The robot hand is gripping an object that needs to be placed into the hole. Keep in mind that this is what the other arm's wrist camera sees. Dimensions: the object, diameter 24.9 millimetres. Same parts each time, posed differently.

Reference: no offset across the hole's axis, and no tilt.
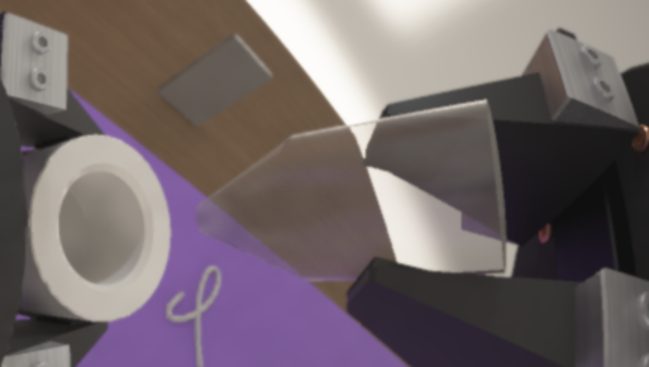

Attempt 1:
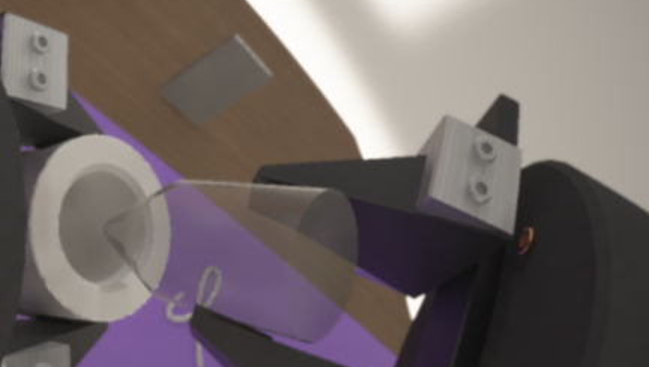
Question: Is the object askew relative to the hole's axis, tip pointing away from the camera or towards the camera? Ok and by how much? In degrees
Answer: Away, 5 deg
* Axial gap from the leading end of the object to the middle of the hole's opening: 0.7 mm

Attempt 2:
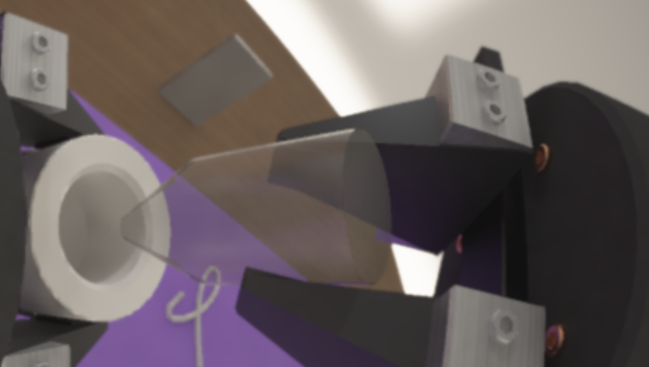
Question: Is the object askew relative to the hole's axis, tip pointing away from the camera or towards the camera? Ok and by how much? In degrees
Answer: 0 deg
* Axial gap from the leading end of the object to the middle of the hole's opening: 6.9 mm

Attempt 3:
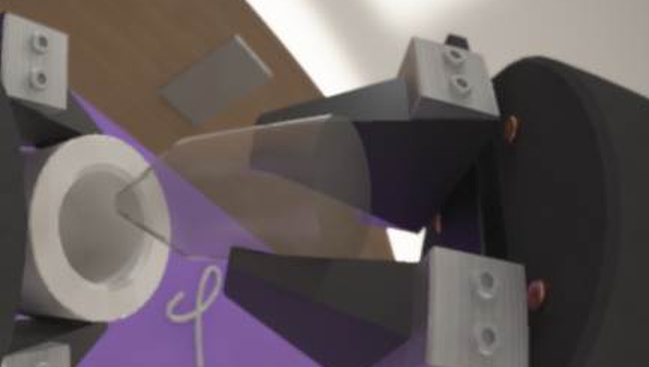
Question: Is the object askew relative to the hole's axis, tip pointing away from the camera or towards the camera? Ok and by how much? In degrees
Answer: Away, 2 deg
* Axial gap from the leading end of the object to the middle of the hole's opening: 2.7 mm

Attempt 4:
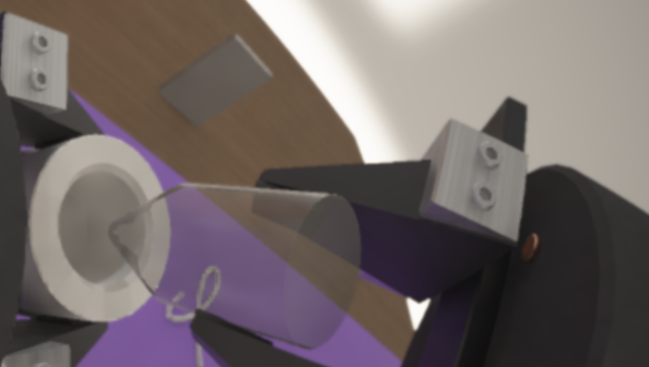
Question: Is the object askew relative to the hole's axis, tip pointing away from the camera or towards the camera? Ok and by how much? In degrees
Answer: Away, 7 deg
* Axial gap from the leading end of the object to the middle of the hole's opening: 1.3 mm

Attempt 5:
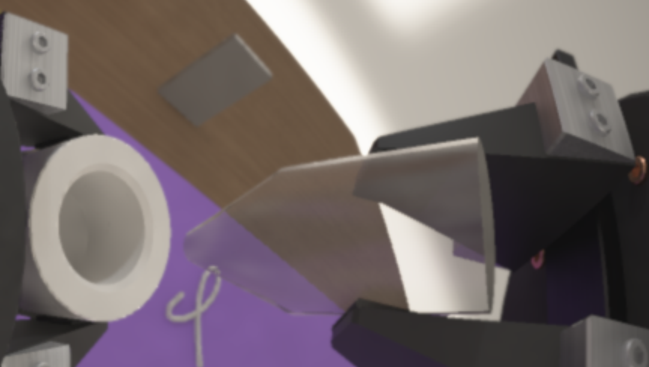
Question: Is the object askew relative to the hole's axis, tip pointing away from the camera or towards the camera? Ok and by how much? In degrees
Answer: 0 deg
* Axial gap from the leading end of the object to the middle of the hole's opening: 26.0 mm

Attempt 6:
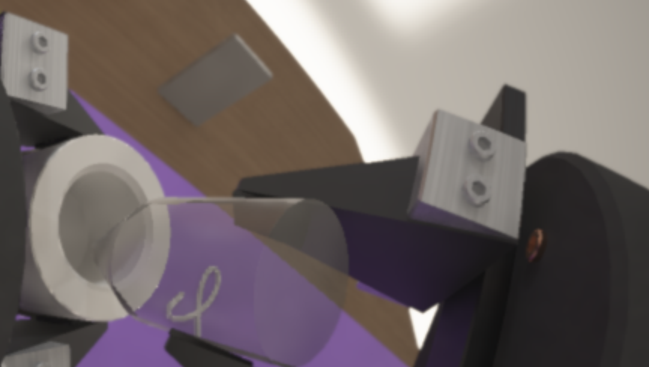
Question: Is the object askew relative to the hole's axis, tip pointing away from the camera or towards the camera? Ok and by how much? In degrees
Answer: Away, 9 deg
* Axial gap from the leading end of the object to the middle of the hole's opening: 1.1 mm

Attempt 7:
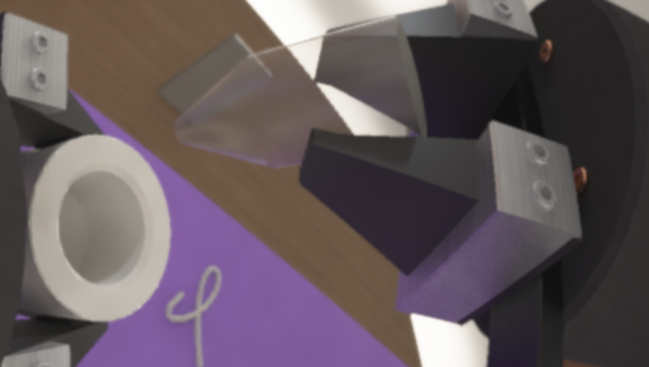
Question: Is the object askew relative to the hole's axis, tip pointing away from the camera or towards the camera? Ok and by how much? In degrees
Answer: Towards, 5 deg
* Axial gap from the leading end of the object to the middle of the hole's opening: 13.8 mm
